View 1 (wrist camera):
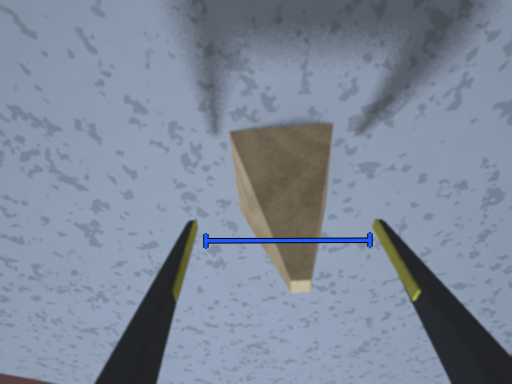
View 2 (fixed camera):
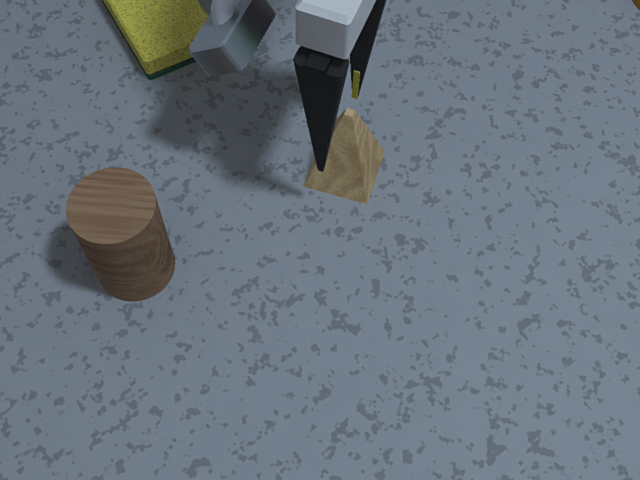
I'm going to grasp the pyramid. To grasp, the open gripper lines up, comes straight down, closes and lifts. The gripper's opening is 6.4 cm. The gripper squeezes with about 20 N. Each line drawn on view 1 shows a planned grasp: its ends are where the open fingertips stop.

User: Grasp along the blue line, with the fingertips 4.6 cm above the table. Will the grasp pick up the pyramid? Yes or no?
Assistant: Yes

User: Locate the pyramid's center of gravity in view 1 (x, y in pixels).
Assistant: (285, 193)
